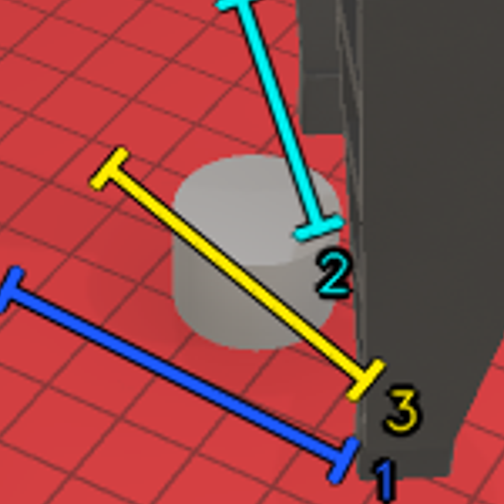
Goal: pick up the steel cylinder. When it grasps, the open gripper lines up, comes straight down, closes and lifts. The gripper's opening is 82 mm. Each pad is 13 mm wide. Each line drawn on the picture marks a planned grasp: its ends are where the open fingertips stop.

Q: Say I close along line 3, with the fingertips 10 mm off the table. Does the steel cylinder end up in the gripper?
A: Yes.
